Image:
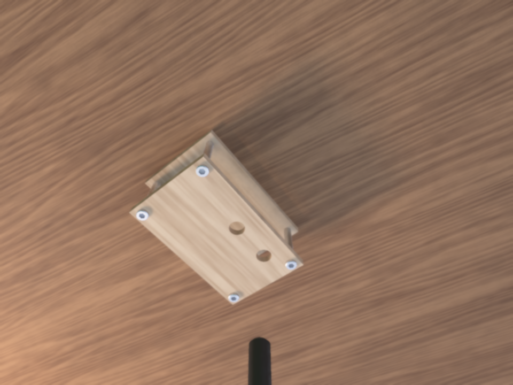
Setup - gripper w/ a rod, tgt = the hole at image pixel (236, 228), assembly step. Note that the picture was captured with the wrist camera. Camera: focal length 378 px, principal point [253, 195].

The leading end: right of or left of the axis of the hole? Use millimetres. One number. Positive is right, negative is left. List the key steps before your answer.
Leading end at [259, 341], hole at [236, 228]
Gap along the axis ≈ 86.4 mm
Pushed straight in, it lands at [259, 212]
Its miss has a component of 21.7 px right
Scale that way ≈ 1.75 px/mm
Offset = 21.7 / 1.75 = 12.4 mm
Final answer: 12.4

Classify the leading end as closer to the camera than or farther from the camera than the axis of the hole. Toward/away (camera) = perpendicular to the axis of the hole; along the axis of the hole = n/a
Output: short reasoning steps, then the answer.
Leading end at [259, 341], hole at [236, 228]
Gap along the axis ≈ 86.4 mm
Pushed straight in, it lands at [259, 212]
Its miss has a component of 16.8 px closer to the camera
Scale that way ≈ 1.45 px/mm
Offset = 16.8 / 1.45 = 11.6 mm
Final answer: Closer

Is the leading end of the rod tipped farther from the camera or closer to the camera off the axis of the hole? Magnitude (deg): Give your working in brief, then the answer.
Leading end at [259, 341]
10 mm back along its center line: [259, 367]
If it were straight, that would be at [259, 365]
The difference has a component of 2.2 px farther from the camera
At about 1.84 px/mm, that's 2.2 / 1.84 = 1.2 mm
Its tail end leans asin(1.2 / 10) = 7° that way, so its leading end points closer to the camera
Final answer: 7° closer

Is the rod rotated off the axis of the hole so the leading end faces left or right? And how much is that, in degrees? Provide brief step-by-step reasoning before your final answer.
Leading end at [259, 341]
10 mm back along its center line: [259, 367]
If it were straight, that would be at [259, 365]
The difference has a component of 0.2 px right
At about 2.9 px/mm, that's 0.2 / 2.9 = 0.1 mm
Its tail end leans asin(0.1 / 10) = 1° that way, so its leading end points left
Final answer: 1° left
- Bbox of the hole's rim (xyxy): [228, 221, 245, 234]
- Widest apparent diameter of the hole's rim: 16 px
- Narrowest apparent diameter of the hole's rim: 13 px
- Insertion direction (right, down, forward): [0.01, -0.51, 0.86]
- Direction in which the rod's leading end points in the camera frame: [0.01, -0.61, 0.80]
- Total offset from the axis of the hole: 17.0 mm
